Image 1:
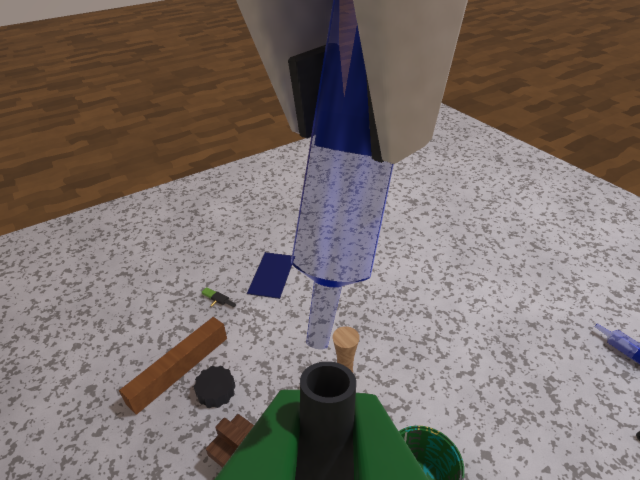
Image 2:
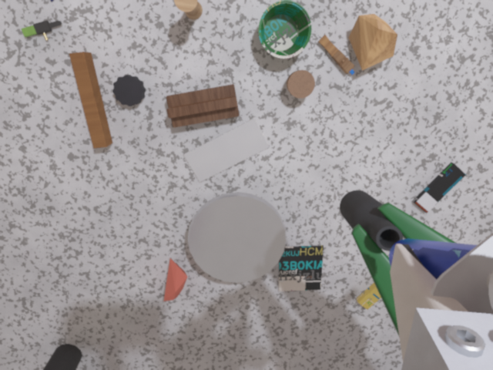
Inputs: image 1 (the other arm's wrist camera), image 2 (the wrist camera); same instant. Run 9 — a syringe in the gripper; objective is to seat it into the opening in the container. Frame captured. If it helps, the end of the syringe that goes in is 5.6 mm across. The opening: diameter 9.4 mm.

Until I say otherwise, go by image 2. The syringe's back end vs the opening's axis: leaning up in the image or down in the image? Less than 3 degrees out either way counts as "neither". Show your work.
Leading end at (398, 255)
50 mm back along its center line: (444, 268)
If it were straight, that would be at (455, 315)
The difference has a component of 43.8 px up in the image
At about 3.15 px/mm, that's 43.8 / 3.15 = 13.9 mm
Its back end leans asin(13.9 / 50) = 16° that way, so its leading end points down in the image
Answer: Up

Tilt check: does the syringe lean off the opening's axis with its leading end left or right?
Right

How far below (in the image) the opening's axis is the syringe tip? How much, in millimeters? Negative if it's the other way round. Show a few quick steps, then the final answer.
Leading end at (398, 255), opening at (389, 238)
Gap along the axis ≈ 12.5 mm
Pushed straight in, it lands at (389, 246)
Its miss has a component of 7.4 px down in the image
Scale that way ≈ 2.03 px/mm
Offset = 7.4 / 2.03 = 3.6 mm
Answer: +3.6
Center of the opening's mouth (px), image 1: (328, 381)
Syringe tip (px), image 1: (317, 343)
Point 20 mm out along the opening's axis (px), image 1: (330, 305)
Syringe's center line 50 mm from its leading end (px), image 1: (364, 85)
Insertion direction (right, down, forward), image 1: [-0.01, 0.88, 0.47]
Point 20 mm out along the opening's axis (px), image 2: (404, 253)
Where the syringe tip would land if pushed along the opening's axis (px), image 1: (316, 389)
